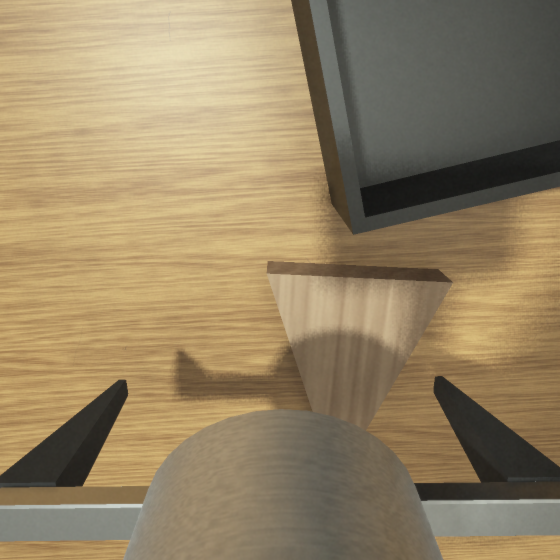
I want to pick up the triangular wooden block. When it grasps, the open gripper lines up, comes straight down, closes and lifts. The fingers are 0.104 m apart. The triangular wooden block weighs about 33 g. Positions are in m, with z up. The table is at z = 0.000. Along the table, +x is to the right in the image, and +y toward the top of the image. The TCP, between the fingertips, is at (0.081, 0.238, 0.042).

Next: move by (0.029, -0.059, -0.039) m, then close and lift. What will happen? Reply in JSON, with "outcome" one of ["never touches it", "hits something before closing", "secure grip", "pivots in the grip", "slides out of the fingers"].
{"outcome": "secure grip"}

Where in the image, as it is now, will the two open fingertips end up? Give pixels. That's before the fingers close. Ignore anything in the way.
(232, 449) and (453, 446)

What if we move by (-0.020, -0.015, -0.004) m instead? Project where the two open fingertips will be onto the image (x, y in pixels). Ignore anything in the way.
(80, 417) and (371, 414)

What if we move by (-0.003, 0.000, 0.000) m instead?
(118, 386) and (425, 383)

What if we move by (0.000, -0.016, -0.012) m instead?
(142, 404) and (418, 401)
